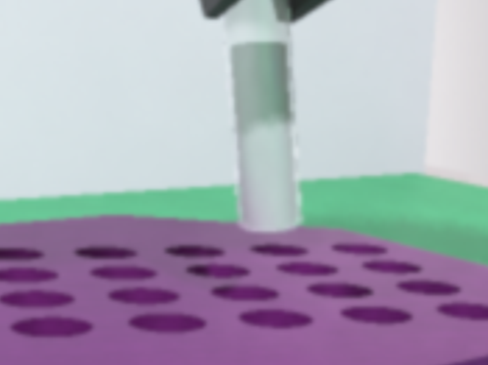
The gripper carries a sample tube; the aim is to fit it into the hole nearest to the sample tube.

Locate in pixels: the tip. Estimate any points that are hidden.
(270, 225)
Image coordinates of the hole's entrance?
(275, 318)
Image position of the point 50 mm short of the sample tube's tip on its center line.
(255, 11)
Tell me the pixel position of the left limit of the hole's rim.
(238, 316)
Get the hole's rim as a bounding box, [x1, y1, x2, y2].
[238, 309, 313, 328]
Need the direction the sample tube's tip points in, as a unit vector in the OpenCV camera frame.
[0.03, 0.93, 0.36]
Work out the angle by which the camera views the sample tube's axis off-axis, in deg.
73°
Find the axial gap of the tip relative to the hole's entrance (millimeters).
22 mm
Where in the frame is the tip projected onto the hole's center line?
(279, 227)
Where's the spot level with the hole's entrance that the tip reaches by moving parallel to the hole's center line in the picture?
(266, 315)
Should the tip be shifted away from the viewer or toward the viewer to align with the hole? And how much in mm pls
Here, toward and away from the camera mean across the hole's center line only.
Can't tell exactly from this view: probably between 10 mm toward and 1 mm away. A closer look or another angle would help.
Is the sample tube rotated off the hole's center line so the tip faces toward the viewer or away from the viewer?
Away
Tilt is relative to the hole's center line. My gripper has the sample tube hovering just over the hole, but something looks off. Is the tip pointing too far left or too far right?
Too far right.
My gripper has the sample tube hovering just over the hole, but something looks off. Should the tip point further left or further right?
Further left.
